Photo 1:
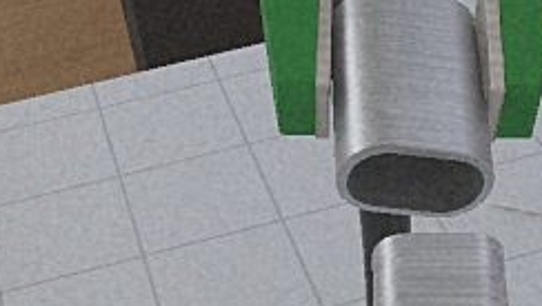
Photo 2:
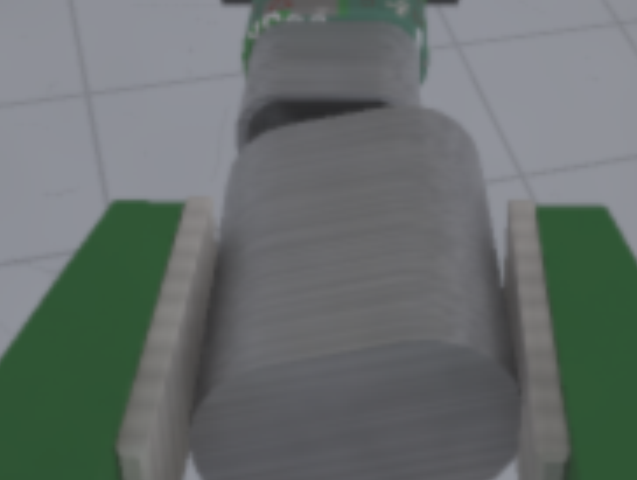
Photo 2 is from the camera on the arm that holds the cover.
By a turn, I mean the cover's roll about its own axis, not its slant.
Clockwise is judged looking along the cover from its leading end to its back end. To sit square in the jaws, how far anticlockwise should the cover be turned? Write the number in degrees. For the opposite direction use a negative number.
11
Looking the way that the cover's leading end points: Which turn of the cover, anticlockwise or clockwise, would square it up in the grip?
clockwise
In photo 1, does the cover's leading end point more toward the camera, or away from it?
toward
